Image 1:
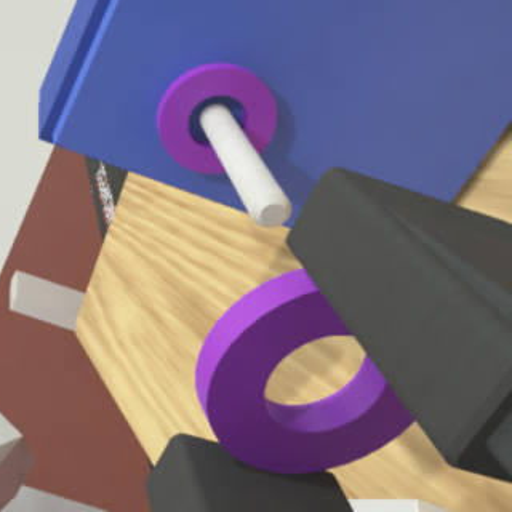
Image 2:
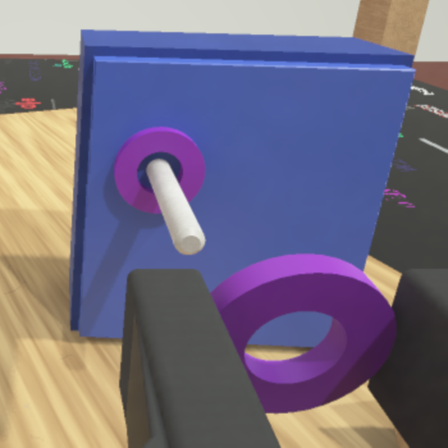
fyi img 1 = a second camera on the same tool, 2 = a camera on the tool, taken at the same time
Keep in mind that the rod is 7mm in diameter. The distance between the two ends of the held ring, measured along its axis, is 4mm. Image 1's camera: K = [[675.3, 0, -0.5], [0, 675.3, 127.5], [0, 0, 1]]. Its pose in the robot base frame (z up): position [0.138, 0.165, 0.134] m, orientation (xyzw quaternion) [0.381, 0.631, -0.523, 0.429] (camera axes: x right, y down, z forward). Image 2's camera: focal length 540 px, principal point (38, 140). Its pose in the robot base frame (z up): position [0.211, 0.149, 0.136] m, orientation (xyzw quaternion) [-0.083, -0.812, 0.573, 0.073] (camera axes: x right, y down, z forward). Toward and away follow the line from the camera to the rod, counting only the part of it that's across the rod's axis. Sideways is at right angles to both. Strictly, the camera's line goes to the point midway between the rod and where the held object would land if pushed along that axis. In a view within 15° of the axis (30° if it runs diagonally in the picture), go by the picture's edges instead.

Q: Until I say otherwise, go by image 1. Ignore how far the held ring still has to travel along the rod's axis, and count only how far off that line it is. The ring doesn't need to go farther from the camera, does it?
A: Yes, it does.
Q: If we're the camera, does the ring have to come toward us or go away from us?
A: away from us
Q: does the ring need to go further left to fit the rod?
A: no
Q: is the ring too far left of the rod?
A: yes
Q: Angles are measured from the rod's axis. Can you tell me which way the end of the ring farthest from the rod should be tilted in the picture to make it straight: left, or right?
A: Left
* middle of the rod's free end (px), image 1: (273, 214)
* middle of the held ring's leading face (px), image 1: (307, 359)
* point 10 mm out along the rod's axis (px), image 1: (292, 246)
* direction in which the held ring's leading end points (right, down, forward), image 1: [-0.08, -0.39, 0.92]
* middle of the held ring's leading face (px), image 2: (283, 326)
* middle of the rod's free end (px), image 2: (190, 244)
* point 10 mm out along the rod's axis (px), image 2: (201, 268)
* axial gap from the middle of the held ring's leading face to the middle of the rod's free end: 43.1 mm
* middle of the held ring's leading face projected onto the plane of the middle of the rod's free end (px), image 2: (207, 197)
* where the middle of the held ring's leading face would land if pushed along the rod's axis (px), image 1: (218, 182)
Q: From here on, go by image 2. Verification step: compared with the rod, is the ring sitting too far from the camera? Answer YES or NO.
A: NO
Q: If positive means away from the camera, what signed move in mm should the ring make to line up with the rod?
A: +9.0 mm
